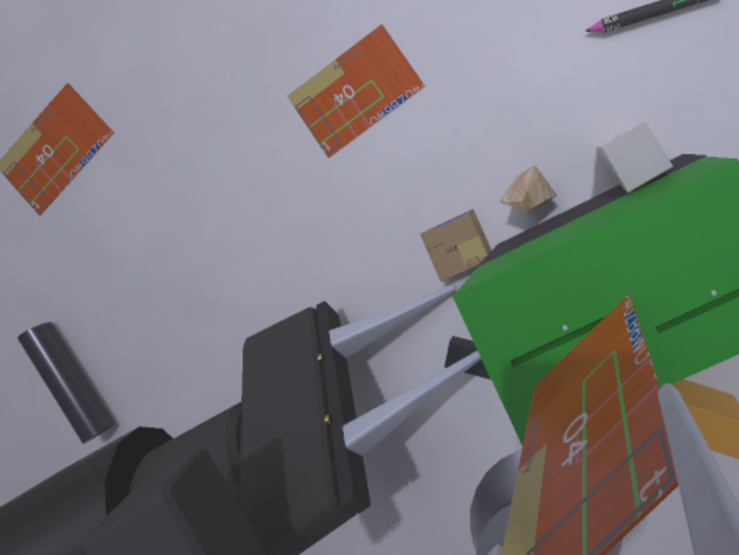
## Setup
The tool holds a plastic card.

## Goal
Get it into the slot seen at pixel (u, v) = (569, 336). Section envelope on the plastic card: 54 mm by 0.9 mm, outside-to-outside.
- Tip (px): x=582, y=340
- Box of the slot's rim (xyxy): [509, 305, 631, 367]

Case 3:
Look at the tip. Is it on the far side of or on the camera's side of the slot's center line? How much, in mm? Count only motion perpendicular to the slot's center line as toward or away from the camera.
2.8 mm to the camera's side

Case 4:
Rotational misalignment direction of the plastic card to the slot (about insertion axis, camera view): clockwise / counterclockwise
counterclockwise

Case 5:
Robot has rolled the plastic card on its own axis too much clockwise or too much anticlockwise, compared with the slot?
anticlockwise
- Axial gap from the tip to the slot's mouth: 7.9 mm
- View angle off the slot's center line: 25.7°

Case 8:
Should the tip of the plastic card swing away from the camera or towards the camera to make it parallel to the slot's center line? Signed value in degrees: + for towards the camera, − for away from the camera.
-0.5
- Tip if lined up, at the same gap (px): x=569, y=346
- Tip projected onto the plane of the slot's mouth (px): x=582, y=331

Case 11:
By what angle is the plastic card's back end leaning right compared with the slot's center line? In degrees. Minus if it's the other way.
0.4
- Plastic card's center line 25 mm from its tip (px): x=582, y=377
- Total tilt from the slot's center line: 0.6°
